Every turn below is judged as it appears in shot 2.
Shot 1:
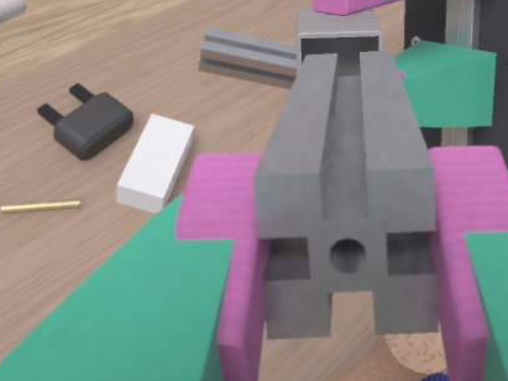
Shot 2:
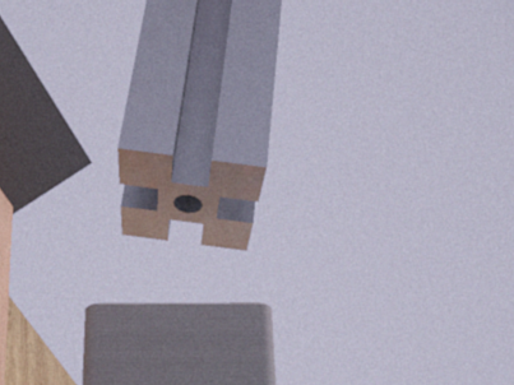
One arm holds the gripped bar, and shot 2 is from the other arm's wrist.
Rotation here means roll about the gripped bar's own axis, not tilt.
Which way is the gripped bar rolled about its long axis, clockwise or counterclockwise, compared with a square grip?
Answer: clockwise
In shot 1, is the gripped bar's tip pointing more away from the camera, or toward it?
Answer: away
